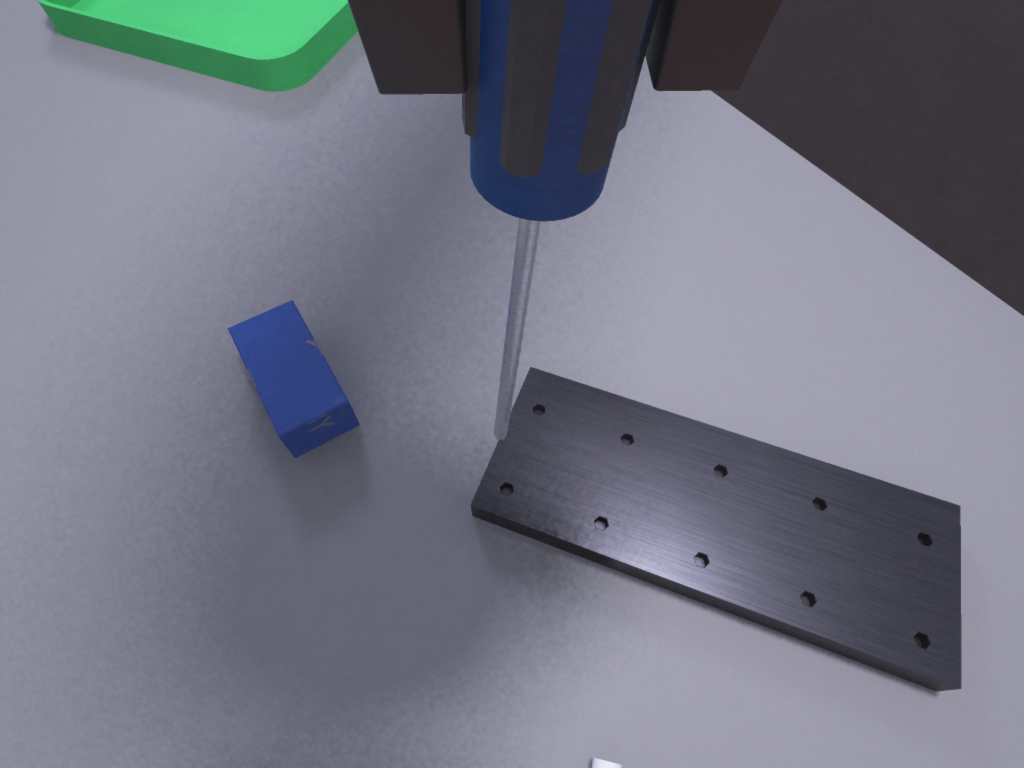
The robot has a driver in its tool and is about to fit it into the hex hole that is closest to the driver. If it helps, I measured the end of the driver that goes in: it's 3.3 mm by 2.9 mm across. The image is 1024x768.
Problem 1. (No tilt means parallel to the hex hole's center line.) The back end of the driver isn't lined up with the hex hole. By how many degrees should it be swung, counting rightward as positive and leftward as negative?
-4°

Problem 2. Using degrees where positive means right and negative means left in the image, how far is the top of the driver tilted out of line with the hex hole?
4°

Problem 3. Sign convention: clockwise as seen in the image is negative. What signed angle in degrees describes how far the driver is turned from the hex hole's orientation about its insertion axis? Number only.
22

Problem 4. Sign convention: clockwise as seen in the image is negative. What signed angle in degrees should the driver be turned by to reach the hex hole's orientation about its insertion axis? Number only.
-22

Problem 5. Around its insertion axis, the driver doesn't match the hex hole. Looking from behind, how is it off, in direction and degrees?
Counter-clockwise by 22°

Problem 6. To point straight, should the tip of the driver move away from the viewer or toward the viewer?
toward

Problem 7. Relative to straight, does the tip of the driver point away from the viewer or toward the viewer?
away

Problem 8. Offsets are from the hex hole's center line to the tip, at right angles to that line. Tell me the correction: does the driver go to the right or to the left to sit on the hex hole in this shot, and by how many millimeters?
To the right, 2 millimeters

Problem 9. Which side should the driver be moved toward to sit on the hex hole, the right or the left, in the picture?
right
